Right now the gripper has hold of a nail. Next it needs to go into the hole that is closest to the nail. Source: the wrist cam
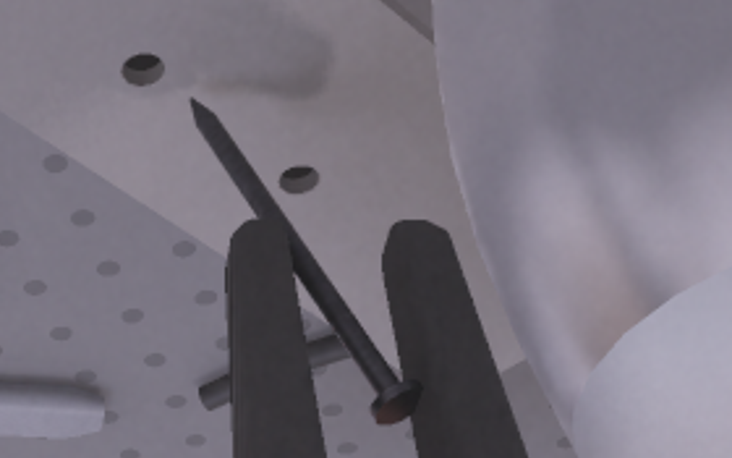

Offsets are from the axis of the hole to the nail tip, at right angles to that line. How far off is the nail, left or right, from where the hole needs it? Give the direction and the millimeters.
4.6 mm right
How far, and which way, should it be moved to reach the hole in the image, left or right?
4.6 mm left
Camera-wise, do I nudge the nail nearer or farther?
nearer
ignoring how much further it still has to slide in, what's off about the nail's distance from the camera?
it's too far
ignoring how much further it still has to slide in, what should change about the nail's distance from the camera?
make it closer
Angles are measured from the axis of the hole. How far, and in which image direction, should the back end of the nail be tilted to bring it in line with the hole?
21.3° to the left
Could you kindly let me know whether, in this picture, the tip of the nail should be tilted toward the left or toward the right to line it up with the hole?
The tip should be tilted toward the right.
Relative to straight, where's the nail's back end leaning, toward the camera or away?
It's leaning away from the camera.
